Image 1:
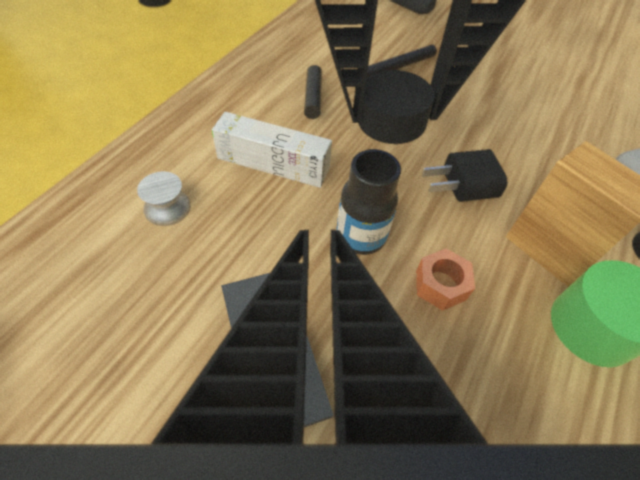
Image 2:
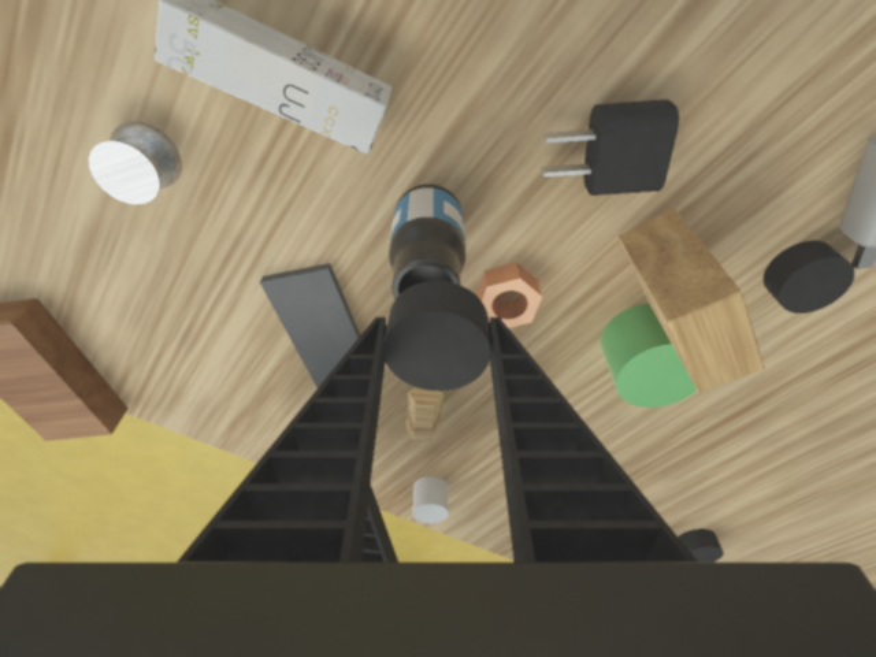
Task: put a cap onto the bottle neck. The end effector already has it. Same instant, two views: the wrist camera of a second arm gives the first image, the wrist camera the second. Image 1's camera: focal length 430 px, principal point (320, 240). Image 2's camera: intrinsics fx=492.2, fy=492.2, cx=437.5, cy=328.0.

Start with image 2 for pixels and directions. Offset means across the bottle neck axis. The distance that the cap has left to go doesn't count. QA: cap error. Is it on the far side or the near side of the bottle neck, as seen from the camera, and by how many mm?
Near side, 4.6 mm

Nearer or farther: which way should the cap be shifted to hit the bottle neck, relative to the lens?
Farther

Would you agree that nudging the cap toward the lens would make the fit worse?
Yes

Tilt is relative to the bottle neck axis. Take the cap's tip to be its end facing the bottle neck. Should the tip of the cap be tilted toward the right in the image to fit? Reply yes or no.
no

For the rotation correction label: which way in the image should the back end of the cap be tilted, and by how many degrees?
Right, 3°

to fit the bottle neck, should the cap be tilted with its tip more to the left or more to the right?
left

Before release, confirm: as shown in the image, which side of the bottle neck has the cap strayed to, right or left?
Right

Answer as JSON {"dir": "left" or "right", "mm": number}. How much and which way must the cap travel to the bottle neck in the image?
{"dir": "left", "mm": 4.1}

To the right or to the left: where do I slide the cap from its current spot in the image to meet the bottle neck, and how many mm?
To the left, 4.1 mm
